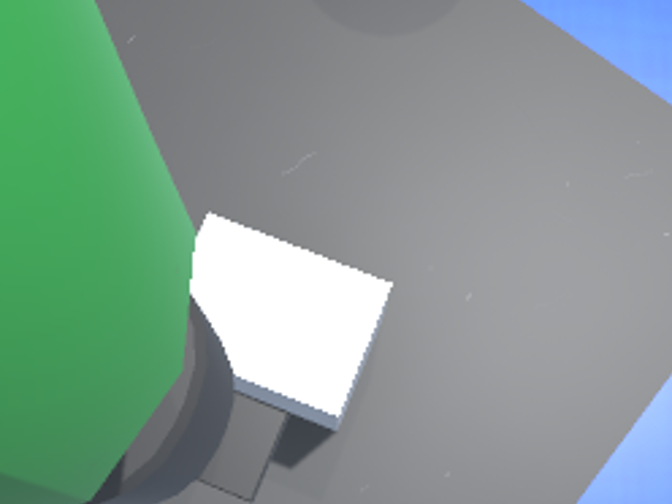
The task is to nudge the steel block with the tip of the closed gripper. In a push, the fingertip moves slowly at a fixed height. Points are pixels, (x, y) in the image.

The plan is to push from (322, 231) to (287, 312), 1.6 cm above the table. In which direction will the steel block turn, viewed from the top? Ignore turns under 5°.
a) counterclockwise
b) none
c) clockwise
b
